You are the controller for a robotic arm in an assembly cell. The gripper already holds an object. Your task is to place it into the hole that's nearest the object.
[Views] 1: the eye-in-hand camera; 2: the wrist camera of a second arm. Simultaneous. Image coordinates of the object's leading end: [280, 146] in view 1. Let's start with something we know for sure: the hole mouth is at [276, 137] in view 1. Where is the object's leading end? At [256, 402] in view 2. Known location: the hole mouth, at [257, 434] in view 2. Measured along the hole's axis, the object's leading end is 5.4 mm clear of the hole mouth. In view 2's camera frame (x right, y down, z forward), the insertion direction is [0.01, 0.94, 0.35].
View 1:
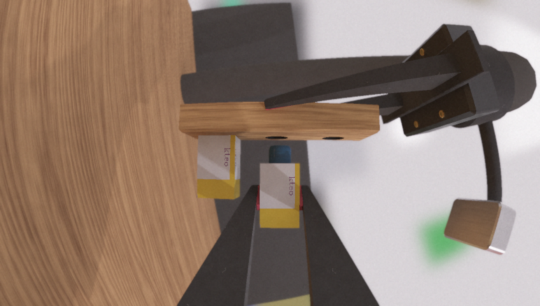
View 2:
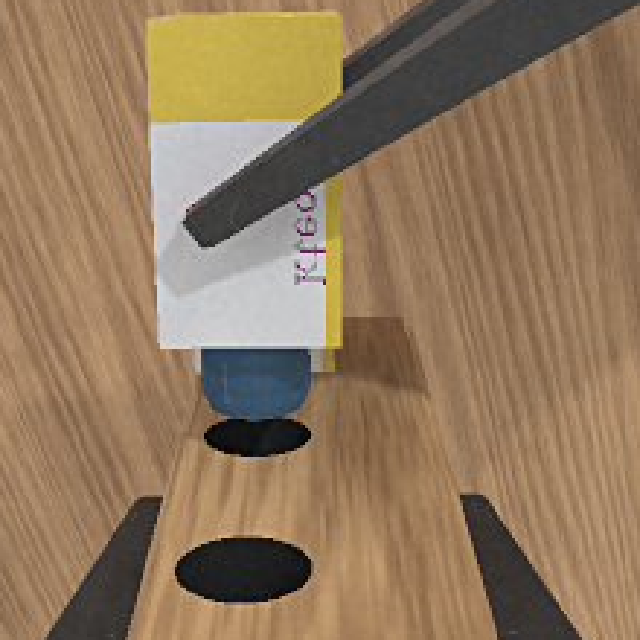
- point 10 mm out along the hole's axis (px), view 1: [276, 153]
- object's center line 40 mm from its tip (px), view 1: [279, 210]
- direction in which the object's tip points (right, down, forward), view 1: [0.01, -1.00, 0.08]
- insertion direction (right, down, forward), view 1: [0.01, -1.00, 0.08]
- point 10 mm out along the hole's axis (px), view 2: [255, 362]
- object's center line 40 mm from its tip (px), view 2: [249, 86]
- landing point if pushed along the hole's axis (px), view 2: [257, 441]
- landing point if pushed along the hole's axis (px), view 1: [280, 137]
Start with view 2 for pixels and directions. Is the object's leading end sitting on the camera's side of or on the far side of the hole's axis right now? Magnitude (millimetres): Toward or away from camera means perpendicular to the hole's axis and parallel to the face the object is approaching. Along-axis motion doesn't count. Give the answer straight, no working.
camera's side, 2.2 mm
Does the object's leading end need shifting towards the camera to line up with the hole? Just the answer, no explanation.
no
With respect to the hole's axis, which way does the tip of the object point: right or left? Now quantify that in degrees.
0°
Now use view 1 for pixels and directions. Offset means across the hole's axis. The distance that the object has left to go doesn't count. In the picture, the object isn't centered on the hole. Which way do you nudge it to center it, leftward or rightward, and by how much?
Leftward, 2.2 mm
